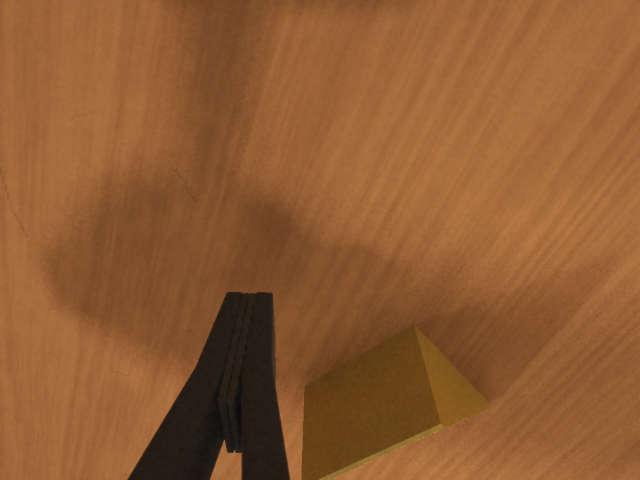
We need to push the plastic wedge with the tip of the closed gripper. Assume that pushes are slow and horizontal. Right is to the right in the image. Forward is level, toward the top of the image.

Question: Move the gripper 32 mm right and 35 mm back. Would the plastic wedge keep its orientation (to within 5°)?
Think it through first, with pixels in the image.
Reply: The push goes from [251, 317] to [371, 405].
In the image, it goes mostly right.
The center of mass is at [391, 413]. Projected to the push's height, it's at [392, 423].
The push's line passes through the center of mass.
Pushing right, through the center of mass, slides it with almost no turn.
Answer: Yes.
